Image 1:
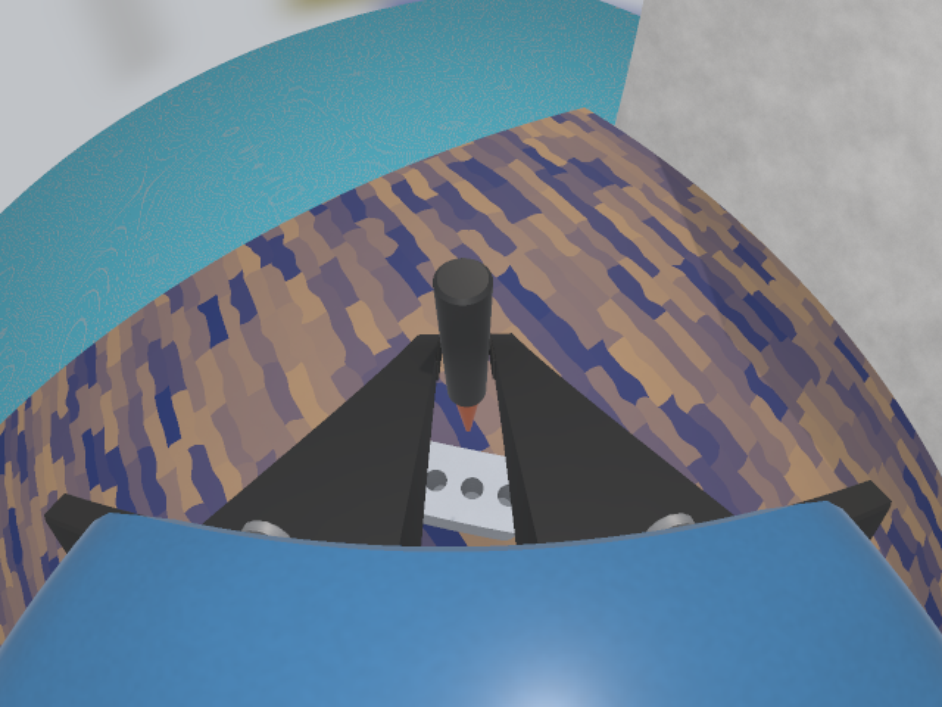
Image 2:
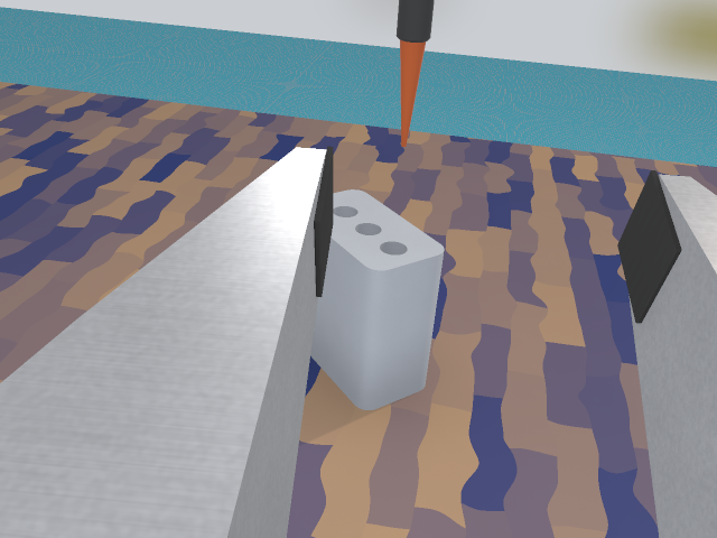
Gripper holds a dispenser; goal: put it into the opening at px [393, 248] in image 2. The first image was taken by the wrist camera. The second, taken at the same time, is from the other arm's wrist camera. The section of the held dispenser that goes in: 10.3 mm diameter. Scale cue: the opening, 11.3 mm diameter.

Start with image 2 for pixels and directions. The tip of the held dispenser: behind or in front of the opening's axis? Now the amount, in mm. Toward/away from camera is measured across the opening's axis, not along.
31.5 mm behind
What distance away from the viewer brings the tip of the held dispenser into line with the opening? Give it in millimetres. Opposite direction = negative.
-31.5
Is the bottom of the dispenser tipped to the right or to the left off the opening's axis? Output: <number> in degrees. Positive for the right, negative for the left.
0.4
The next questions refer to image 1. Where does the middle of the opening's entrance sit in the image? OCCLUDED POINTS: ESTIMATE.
(508, 495)
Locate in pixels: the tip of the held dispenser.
(468, 429)
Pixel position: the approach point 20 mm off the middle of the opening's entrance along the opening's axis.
(512, 488)
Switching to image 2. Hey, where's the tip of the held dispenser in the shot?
(403, 146)
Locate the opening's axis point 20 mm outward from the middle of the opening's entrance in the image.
(397, 203)
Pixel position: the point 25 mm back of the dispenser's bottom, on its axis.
(408, 87)
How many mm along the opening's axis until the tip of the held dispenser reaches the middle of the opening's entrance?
31.8 mm
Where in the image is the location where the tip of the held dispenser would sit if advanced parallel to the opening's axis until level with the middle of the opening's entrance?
(397, 213)
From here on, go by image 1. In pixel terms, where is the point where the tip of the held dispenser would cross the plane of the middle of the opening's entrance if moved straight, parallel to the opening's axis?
(468, 448)
